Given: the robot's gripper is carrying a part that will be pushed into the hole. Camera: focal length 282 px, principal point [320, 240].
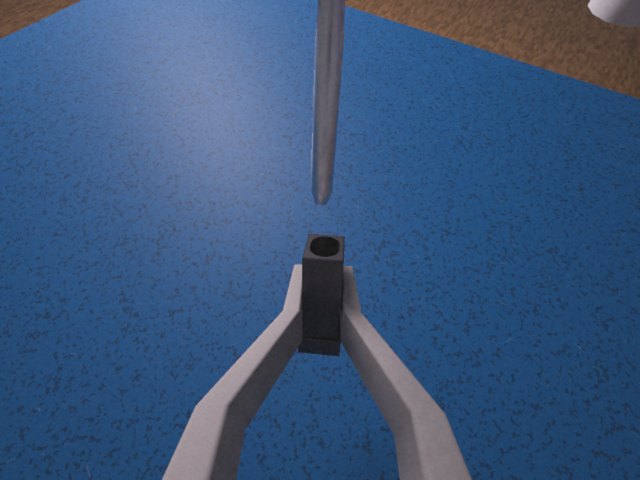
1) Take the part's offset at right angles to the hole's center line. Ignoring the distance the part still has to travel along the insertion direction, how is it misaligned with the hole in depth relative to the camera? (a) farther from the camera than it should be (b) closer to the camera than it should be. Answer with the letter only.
b
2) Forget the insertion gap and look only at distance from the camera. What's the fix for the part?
Move it away from the camera.
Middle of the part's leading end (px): [320, 201]
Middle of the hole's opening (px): [324, 246]
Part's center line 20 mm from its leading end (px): [324, 131]
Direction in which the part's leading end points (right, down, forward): [-0.05, 0.84, 0.54]
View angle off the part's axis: 65°
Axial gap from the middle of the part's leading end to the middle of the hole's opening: 18 mm
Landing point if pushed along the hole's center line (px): [318, 252]
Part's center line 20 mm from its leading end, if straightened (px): [322, 130]
